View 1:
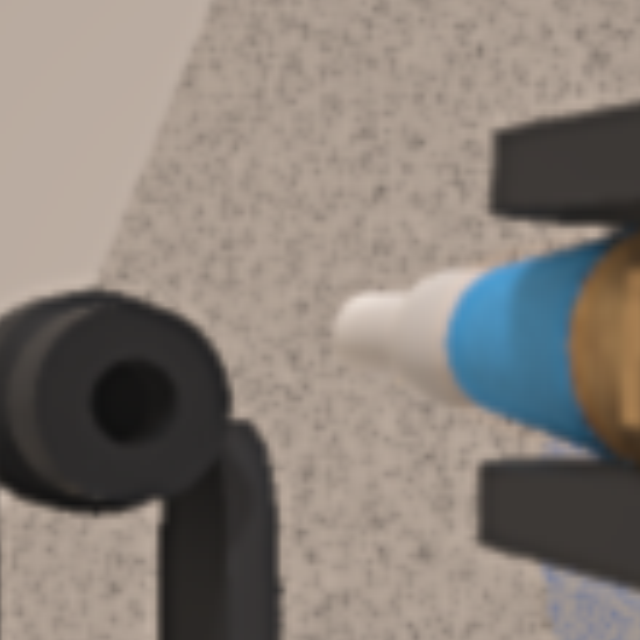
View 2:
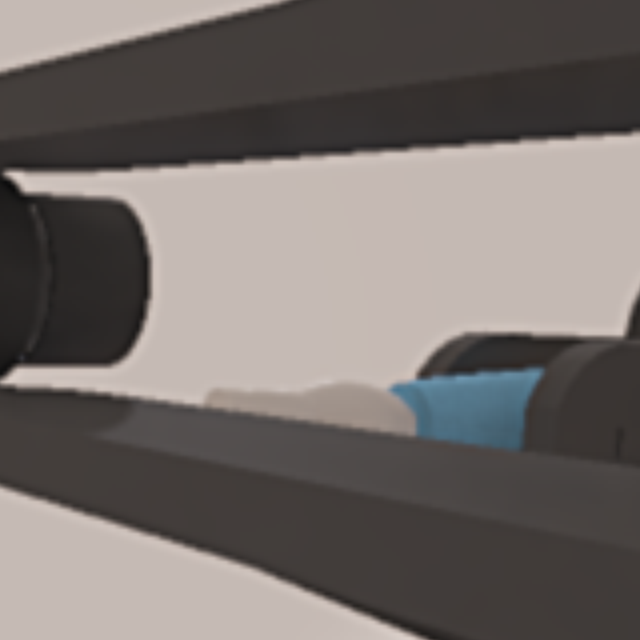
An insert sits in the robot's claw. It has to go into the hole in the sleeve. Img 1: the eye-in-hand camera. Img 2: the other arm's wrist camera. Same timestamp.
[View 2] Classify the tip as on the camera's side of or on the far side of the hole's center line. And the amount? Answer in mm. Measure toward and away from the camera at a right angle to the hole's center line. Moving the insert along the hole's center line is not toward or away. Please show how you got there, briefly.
View 2: tip at (215, 417), hole at (106, 282)
View 1: tip at (370, 335), hole at (134, 403)
Let g be the gap along the axis, d the offset away from view 2's camera, and s the offset downward in view 2
s ≈ 12.5 mm
In view 2 it looks 11.1 mm out along the axis: 0.86 g - 0.51 d + 0.03 s = 11.1
In view 1 it looks -4.9 mm across the axis (down is positive): -1.0 d + 0.08 s = -4.9
Solving: g = 16.0 mm, d = 5.9 mm
Final answer: 5.9 mm to the far side

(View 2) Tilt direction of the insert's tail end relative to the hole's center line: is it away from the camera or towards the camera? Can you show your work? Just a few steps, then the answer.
Tip at (215, 417)
30 mm back along its center line: (462, 429)
If it were straight, that would be at (454, 415)
The difference has a component of 8.6 px towards the camera
At about 6.98 px/mm, that's 8.6 / 6.98 = 1.2 mm
Its tail end leans asin(1.2 / 30) = 2° that way, so its tip points away from the camera
Final answer: Towards

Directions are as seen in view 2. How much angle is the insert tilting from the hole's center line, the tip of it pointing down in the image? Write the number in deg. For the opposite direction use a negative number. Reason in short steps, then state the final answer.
Tip at (215, 417)
30 mm back along its center line: (462, 429)
If it were straight, that would be at (454, 415)
The difference has a component of 13.2 px down in the image
At about 9.5 px/mm, that's 13.2 / 9.5 = 1.4 mm
Its tail end leans asin(1.4 / 30) = 3° that way, so its tip points up in the image
Final answer: -3

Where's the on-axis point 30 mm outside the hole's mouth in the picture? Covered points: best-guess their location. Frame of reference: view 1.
(259, 403)

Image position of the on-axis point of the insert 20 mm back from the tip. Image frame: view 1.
(497, 340)

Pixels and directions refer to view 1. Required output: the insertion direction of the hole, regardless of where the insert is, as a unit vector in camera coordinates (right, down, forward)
[-0.43, -0.03, 0.90]

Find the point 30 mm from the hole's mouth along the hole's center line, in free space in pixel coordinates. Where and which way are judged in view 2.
(373, 291)

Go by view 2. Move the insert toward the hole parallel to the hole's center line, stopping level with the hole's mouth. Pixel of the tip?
(72, 418)

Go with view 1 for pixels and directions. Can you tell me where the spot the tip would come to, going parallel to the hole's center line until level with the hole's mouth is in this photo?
(296, 340)

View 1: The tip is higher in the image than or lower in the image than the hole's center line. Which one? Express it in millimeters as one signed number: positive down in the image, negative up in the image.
-4.2

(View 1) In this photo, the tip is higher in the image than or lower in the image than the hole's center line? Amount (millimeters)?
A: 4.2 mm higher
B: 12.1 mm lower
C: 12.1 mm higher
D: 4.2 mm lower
A

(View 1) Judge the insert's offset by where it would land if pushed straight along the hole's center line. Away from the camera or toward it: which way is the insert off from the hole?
away

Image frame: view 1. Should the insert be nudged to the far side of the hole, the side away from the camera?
No
